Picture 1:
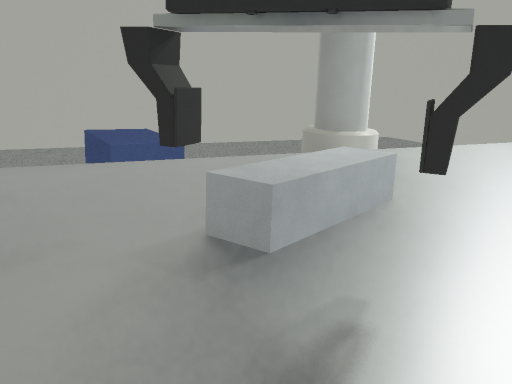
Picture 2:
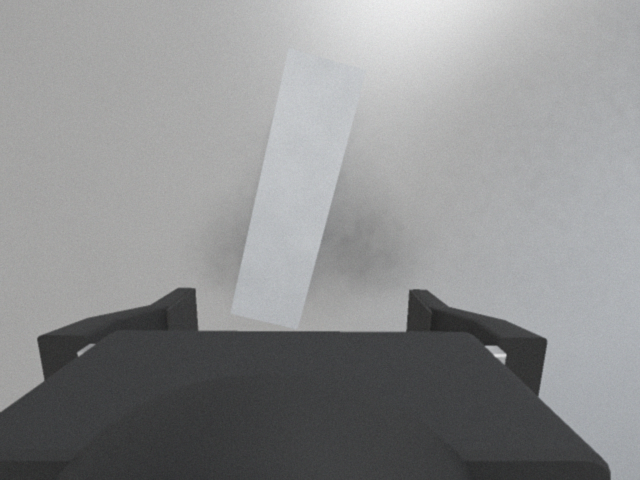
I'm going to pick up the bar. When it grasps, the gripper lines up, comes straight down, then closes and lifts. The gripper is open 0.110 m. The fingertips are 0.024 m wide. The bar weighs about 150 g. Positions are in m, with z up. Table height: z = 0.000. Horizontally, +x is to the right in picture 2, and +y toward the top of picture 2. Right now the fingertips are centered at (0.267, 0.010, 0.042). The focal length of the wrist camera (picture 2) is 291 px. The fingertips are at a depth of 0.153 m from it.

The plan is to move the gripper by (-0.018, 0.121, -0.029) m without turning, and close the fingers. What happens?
It's held firmly, and lifts cleanly.

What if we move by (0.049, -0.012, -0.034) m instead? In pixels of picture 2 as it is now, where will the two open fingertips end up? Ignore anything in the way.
(295, 304) and (464, 305)

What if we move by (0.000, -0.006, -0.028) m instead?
(216, 300) and (393, 301)

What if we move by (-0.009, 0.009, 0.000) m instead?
(177, 292) and (390, 294)

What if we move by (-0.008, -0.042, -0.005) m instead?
(192, 375) and (387, 375)

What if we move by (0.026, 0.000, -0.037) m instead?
(261, 285) and (429, 286)

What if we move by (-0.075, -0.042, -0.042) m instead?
(117, 341) and (277, 341)

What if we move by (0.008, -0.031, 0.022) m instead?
(200, 390) and (434, 390)

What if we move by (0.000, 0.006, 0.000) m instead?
(196, 298) and (407, 300)
